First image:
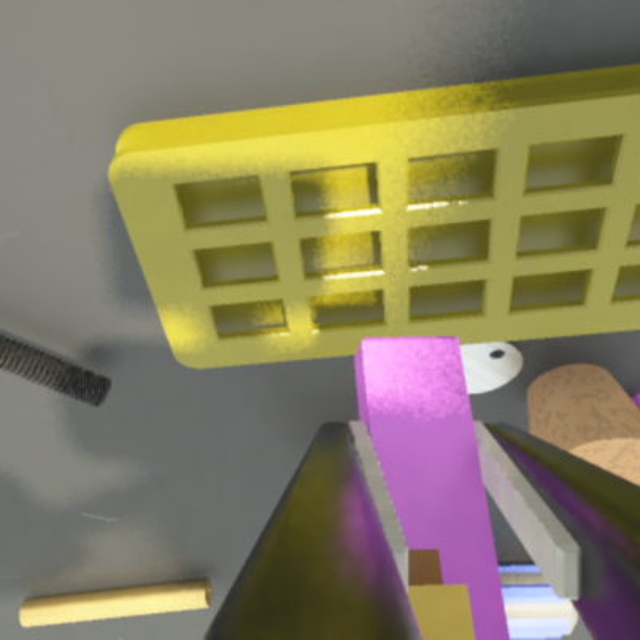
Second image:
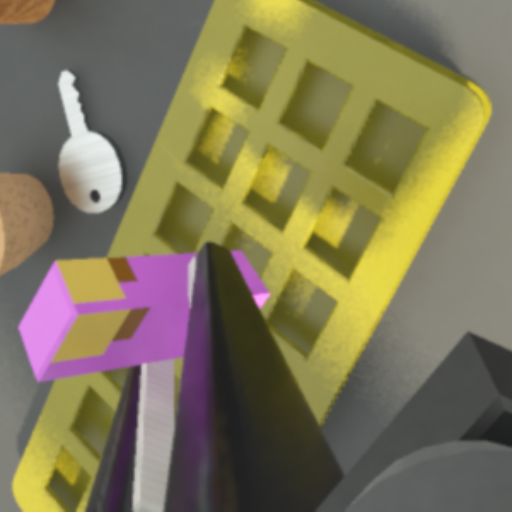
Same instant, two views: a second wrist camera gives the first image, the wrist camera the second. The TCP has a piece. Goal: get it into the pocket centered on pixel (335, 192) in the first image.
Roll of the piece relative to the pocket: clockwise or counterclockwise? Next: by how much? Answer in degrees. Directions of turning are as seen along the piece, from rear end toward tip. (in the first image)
clockwise, 8°
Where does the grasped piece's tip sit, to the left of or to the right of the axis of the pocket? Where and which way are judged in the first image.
right
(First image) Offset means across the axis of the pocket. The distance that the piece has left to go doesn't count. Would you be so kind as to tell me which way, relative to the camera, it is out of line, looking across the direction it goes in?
Away from the camera
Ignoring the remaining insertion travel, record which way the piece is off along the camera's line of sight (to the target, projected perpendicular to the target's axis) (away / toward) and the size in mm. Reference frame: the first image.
Away, 5.7 mm
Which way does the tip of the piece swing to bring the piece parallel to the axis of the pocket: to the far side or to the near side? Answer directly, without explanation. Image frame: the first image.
far side
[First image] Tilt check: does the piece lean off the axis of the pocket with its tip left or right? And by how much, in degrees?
right, 3°
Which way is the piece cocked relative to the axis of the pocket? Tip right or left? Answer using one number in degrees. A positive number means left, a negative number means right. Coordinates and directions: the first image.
-3
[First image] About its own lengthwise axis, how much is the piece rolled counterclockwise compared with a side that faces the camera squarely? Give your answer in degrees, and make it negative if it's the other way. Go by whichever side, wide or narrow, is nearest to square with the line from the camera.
-12
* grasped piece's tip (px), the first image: [403, 345]
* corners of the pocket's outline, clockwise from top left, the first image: [288, 173], [377, 163], [379, 210], [295, 219]
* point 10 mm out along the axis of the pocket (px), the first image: [339, 228]
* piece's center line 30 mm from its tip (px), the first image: [432, 572]
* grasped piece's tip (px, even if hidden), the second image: [238, 299]
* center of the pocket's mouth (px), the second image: [339, 233]
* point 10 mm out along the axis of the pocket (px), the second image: [323, 247]
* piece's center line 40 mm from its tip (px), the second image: [51, 320]
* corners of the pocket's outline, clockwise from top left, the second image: [332, 187], [380, 218], [347, 280], [302, 247]
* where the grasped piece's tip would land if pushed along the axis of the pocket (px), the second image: [305, 247]
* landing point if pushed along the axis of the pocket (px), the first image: [376, 208]
